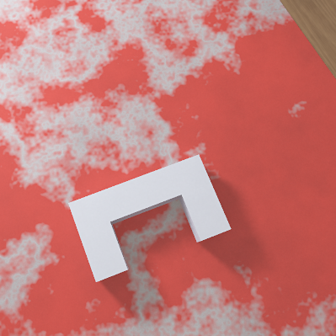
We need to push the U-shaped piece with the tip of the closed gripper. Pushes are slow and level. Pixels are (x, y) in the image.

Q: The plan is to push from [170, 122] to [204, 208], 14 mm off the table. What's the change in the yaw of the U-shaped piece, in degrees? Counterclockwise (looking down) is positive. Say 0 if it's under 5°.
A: -30
